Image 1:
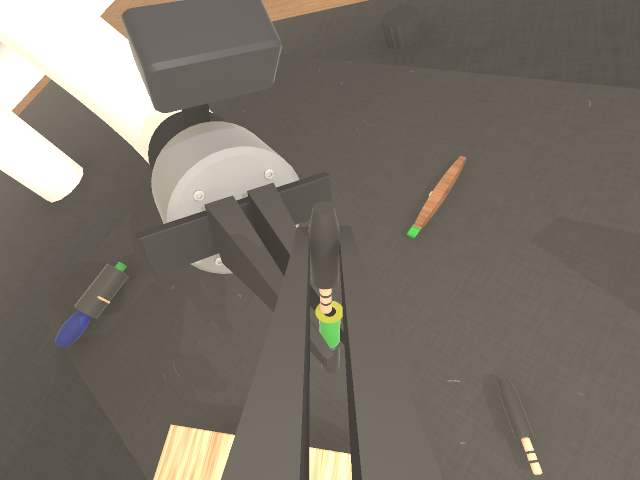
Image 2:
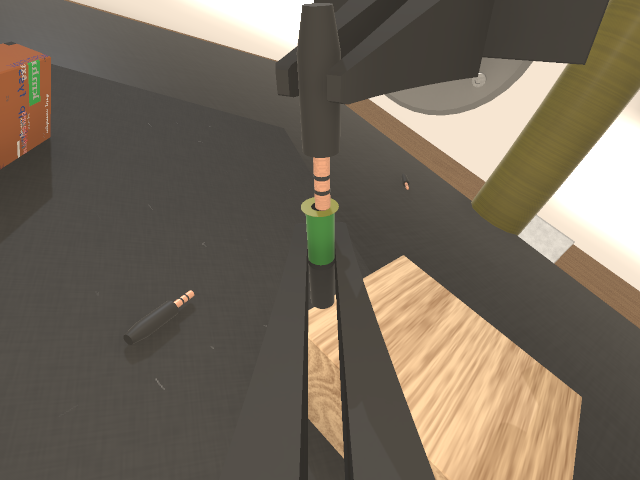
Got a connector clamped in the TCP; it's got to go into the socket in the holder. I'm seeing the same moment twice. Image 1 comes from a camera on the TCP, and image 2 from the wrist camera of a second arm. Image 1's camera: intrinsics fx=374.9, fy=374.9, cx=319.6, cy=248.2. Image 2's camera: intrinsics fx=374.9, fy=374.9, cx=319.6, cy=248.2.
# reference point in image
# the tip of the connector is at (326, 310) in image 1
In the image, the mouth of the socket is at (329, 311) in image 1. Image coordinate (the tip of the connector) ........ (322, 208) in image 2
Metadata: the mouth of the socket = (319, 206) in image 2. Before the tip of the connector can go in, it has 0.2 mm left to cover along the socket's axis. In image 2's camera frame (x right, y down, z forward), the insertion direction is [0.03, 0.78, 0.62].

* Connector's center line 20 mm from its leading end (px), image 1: (324, 264)
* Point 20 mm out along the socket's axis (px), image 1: (328, 265)
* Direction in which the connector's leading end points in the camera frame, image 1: [0.03, 0.74, 0.67]
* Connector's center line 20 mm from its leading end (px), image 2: (320, 120)
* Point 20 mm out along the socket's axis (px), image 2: (317, 120)
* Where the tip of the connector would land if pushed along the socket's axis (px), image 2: (322, 208)
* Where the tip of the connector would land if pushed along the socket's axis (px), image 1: (326, 310)
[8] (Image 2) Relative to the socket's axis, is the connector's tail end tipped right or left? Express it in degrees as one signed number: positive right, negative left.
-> 0
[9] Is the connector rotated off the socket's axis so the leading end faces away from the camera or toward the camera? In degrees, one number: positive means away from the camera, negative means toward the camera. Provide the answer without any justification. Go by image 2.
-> 0
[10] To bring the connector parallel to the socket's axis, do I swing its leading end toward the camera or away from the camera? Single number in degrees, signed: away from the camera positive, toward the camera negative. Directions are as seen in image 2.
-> 0
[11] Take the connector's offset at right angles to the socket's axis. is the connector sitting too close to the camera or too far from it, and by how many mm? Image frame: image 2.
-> too close to the camera, 0.9 mm
